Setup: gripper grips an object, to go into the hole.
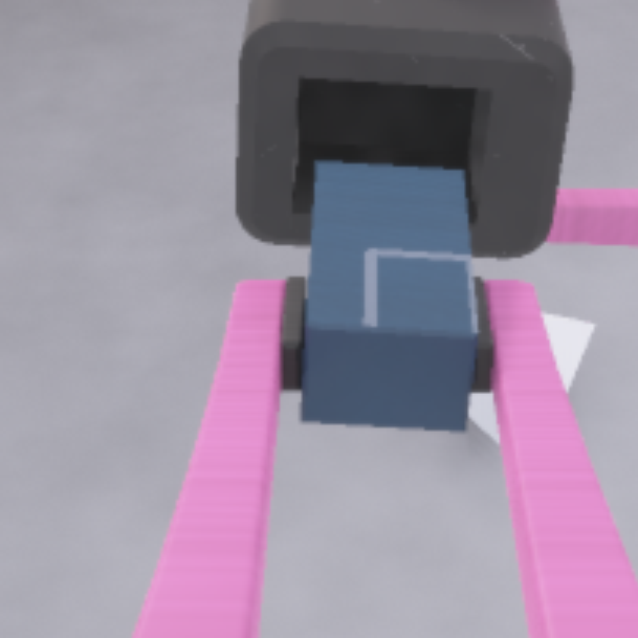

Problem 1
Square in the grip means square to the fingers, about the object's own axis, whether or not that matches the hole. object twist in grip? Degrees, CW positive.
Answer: +4°
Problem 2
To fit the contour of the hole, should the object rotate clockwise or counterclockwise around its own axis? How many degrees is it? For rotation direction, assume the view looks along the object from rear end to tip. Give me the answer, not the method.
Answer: 0°
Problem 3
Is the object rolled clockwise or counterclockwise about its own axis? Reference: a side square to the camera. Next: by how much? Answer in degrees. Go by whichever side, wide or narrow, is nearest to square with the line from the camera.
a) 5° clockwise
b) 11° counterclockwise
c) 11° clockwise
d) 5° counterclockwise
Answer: a
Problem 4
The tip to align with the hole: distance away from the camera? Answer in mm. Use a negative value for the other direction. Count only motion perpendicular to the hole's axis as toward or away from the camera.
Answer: -0.1
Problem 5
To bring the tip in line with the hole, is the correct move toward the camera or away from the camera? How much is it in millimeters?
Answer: Toward, 0.1 mm
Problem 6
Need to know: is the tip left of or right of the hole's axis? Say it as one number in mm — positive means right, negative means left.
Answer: -0.5
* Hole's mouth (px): (389, 152)
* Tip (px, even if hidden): (385, 209)
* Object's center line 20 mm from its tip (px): (386, 308)
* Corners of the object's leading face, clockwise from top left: (320, 162), (458, 171), (449, 255), (315, 247)
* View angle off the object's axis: 29°
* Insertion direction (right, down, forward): [0.02, -0.54, 0.84]
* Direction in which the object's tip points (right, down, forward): [0.02, -0.54, 0.84]
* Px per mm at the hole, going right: 8.6
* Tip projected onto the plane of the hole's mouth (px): (385, 153)
